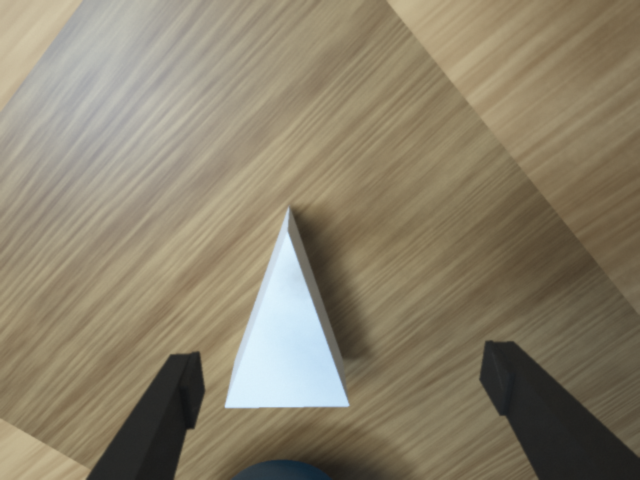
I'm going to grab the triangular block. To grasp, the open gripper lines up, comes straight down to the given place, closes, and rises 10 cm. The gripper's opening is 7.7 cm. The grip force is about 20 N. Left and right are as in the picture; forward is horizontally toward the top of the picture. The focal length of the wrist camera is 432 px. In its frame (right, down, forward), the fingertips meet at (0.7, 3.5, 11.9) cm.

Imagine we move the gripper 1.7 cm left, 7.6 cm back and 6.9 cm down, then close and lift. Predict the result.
The fingers miss it, and close on air.

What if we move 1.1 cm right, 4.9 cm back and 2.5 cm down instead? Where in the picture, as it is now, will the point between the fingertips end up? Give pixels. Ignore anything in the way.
(363, 429)

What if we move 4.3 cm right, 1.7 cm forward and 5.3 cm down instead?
(443, 235)

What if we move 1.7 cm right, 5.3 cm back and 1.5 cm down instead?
(385, 457)

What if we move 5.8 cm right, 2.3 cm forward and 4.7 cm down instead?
(494, 225)
